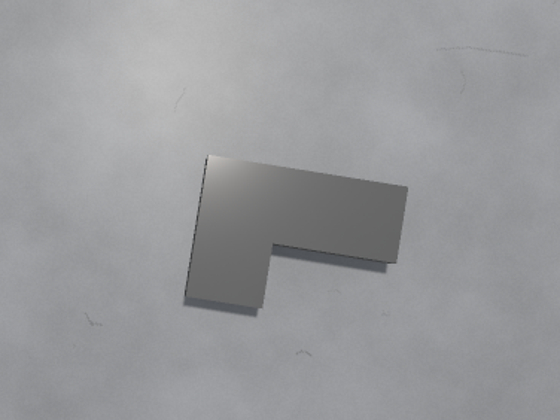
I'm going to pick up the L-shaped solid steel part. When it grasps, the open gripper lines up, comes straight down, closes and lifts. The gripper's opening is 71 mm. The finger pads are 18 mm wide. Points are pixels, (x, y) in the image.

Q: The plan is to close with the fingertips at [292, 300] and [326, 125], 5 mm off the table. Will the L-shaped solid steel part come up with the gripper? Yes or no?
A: Yes
